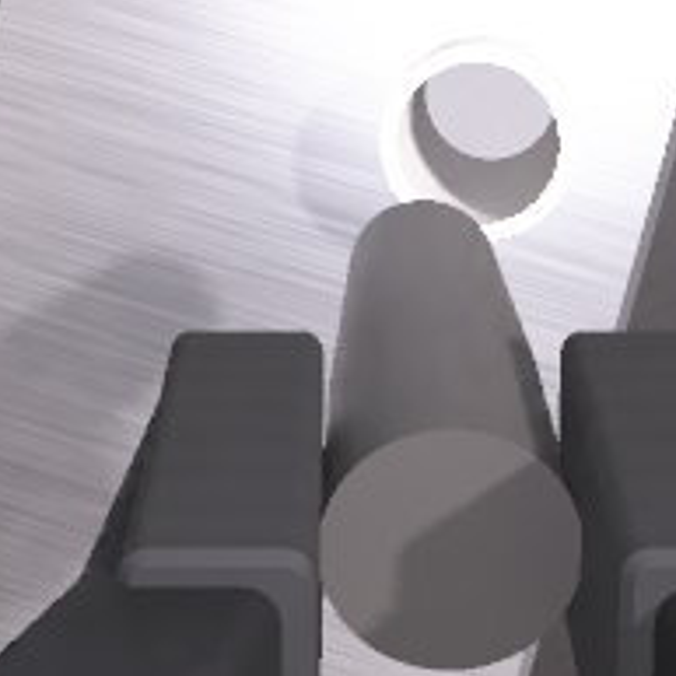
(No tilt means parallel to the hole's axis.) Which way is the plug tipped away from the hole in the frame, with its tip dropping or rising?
rising

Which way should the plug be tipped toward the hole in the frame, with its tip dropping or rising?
dropping

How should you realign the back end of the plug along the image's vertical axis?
Tilt it up

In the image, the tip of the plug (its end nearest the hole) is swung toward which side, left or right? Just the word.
left

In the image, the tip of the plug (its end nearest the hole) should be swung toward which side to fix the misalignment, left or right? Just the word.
right

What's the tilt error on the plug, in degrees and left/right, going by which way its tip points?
6° left

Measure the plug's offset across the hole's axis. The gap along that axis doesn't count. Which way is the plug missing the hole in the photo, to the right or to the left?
It's missing it to the left.

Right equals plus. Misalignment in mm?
-3.0 mm

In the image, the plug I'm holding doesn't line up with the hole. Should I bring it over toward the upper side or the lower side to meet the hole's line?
upper
